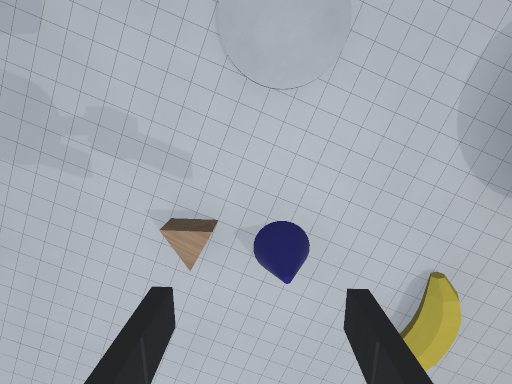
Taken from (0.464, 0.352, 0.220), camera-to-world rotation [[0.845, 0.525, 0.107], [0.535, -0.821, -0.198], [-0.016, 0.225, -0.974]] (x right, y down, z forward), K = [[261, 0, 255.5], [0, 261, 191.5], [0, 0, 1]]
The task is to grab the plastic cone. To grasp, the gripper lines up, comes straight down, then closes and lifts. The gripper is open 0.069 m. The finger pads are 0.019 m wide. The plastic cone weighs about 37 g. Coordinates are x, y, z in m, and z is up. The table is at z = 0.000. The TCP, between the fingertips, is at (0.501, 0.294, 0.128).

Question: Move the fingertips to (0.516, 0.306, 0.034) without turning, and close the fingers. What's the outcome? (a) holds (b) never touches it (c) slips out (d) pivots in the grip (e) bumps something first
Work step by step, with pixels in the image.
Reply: Open fingertips: (240, 223) and (332, 223)
Their height above the table: 0.034 m
Way in: clear.
Between the pads: nothing. They close 0.015 m to the side of it.
Answer: b
